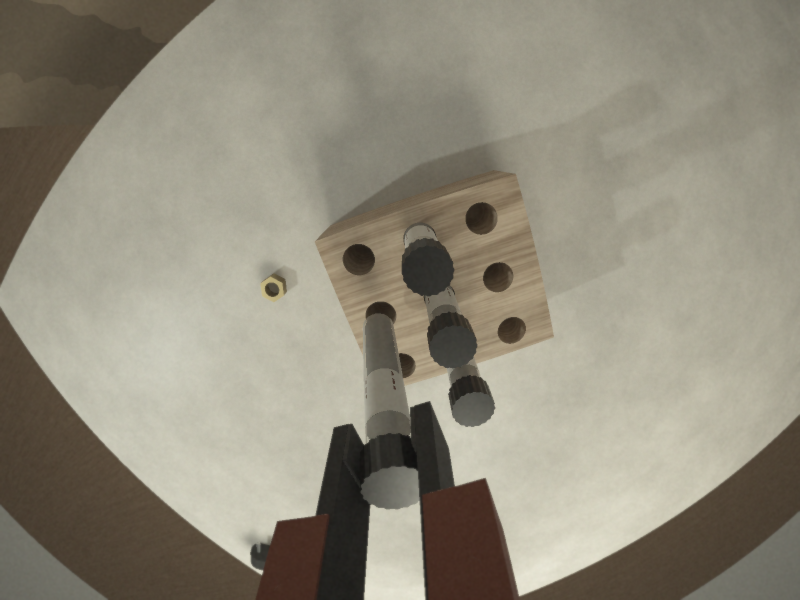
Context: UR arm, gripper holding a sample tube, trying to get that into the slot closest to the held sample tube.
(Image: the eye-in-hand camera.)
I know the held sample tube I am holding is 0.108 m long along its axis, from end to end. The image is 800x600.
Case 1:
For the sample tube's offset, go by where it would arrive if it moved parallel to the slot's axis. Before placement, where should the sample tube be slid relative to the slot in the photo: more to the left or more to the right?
It should be slid more to the right.
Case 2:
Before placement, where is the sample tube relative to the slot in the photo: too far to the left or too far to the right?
It's too far to the left.
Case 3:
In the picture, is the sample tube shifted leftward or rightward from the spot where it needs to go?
It's shifted leftward.
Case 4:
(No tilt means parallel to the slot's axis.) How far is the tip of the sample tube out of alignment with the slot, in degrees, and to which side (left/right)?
5 degrees, left
